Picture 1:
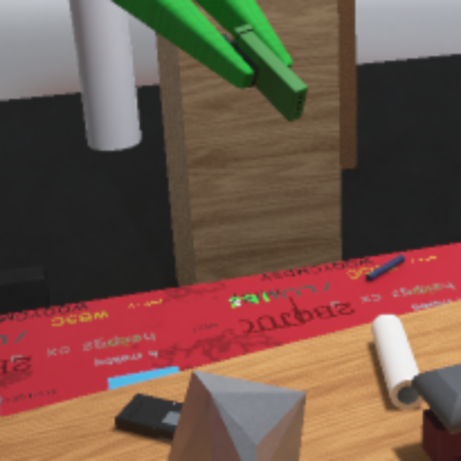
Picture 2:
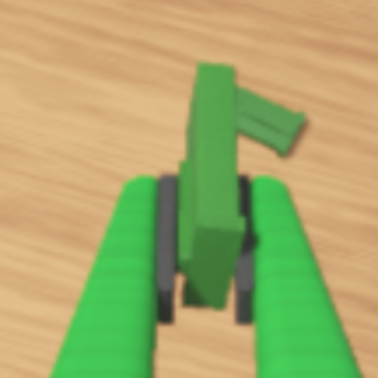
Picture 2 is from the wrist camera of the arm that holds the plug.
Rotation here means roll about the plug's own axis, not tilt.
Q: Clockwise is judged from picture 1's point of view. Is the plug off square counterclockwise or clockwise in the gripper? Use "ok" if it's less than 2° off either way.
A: counterclockwise
